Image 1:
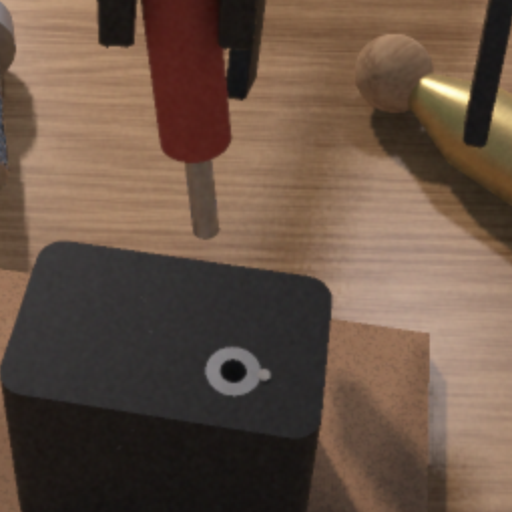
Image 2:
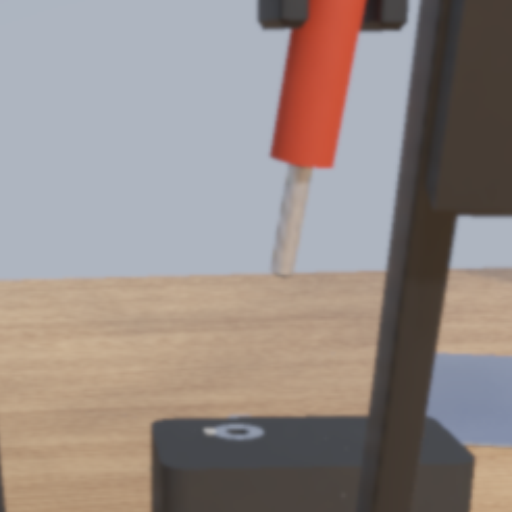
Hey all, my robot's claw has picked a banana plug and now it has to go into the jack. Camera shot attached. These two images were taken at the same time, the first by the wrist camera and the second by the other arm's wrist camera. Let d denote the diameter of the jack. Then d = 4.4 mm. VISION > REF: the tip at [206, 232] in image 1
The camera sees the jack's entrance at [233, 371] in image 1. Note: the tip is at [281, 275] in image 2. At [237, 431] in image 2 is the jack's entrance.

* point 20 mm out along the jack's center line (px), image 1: [238, 294]
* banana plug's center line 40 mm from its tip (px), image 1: [180, 9]
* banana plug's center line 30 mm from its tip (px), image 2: [316, 80]
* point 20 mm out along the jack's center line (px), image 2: [240, 316]
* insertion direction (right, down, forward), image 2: [-0.01, 0.93, 0.37]
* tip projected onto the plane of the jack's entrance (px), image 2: [275, 438]
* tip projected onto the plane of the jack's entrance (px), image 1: [202, 341]
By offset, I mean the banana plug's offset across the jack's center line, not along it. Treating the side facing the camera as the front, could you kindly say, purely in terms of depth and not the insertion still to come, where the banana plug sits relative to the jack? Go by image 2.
In front of it
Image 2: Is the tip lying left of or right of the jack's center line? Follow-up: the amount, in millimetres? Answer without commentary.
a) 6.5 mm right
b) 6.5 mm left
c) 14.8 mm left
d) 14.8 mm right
a
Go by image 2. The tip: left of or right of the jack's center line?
right
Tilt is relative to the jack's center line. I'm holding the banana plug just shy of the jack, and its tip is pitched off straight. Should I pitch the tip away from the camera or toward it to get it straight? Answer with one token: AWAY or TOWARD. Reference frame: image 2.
TOWARD
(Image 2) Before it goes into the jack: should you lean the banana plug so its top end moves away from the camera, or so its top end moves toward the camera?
away
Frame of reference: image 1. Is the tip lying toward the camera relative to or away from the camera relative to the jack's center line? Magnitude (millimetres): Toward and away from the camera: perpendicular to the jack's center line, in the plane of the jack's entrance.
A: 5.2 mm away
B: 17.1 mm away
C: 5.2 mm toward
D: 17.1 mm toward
A
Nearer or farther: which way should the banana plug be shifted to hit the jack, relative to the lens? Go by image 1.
Nearer
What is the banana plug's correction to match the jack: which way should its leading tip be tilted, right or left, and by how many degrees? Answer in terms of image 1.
Left, 7 degrees
